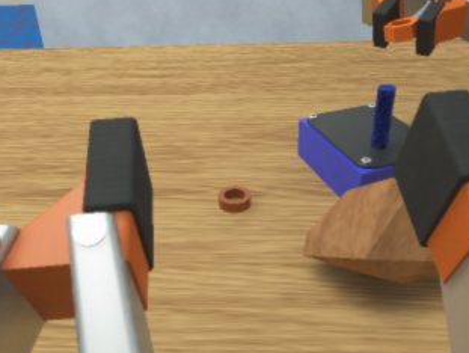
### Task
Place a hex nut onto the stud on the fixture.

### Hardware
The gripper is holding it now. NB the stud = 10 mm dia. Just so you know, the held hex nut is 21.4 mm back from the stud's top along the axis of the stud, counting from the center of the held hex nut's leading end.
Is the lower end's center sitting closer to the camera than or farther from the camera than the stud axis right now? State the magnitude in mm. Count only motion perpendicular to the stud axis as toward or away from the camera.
Unclear from this view: probably between 18.0 mm farther and 28.0 mm farther. A closer look or another angle would help.
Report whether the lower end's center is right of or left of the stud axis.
right
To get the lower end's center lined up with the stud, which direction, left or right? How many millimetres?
4.6 mm left
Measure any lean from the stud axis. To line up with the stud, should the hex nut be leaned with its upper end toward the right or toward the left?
Its upper end should be leaned toward the right.
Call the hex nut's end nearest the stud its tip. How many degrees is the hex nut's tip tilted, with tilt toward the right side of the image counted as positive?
13°
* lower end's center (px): (402, 37)
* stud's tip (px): (387, 87)
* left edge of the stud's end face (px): (377, 86)
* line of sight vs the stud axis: 69 degrees
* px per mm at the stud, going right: 1.9
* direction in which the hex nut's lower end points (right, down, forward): [0.27, 0.86, 0.43]
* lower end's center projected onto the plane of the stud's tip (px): (397, 75)
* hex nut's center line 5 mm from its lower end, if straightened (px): (404, 28)
